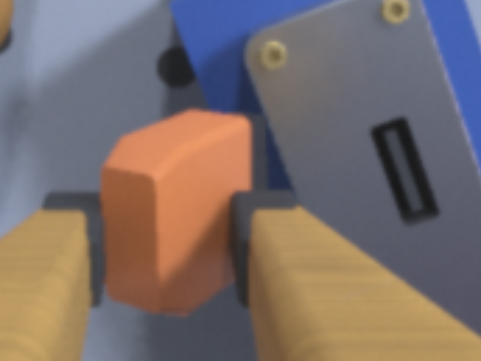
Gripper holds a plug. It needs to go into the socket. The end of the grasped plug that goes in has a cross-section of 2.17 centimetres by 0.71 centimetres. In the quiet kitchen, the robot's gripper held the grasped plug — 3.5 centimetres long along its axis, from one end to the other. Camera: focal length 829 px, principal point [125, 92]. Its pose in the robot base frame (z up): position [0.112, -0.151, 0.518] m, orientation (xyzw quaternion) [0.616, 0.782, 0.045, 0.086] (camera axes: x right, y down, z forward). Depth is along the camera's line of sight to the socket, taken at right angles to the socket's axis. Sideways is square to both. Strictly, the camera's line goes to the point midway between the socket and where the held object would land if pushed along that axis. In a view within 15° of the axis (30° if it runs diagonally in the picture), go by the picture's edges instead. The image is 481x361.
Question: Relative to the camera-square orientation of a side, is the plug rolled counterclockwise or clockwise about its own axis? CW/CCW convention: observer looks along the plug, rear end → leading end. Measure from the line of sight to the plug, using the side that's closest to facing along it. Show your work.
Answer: Across its leading end, its midline runs from [248, 113] to [249, 231]
Square to the camera, that would run from [217, 119] to [280, 228]
So it's rolled about 34° clockwise
So: clockwise
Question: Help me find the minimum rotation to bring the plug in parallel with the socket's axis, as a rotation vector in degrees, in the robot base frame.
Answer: [-31, -11, 0]
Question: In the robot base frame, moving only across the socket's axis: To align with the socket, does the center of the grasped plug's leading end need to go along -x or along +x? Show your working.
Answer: Move right ≈ 24.7 mm, along [-0.71, 0.70, 0.00]
Move to the far side ≈ 22.1 mm, along [0.70, 0.71, 0.00]
x: 24.7 × -0.71 + 22.1 × 0.7 = -2.1 mm
So: -x
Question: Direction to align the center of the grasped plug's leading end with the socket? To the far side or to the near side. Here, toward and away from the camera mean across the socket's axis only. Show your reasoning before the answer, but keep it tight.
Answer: Leading end at [248, 173], socket at [405, 172]
Gap along the axis ≈ 23.0 mm
Pushed straight in, it lands at [241, 142]
Its miss has a component of 107.3 px to the near side
Scale that way ≈ 4.85 px/mm
Offset = 107.3 / 4.85 = 22.1 mm
So: far side
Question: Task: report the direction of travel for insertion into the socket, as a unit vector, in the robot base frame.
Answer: [0.00, 0.00, -1.00]
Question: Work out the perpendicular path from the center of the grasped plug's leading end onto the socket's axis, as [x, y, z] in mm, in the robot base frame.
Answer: [-2.0, 33.1, 0.0]
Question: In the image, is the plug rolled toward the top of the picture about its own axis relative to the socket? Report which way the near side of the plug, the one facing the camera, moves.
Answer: no
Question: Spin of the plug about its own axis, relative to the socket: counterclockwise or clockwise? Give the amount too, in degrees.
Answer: 20 degrees clockwise
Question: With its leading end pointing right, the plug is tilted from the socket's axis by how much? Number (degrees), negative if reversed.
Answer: 29
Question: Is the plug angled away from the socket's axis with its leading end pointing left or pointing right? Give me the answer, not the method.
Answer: right
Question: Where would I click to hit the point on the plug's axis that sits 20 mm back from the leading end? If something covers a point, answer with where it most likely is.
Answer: [186, 208]
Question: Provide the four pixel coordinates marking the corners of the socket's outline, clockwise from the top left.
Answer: [368, 128], [405, 114], [441, 215], [404, 228]
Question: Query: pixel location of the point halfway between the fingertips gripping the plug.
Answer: [169, 222]
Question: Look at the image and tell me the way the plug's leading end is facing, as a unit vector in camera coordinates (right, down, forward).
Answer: [0.60, -0.20, 0.77]
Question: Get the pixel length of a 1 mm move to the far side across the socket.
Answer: 4.8
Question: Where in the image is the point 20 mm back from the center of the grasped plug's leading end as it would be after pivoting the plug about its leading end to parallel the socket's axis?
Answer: [257, 209]
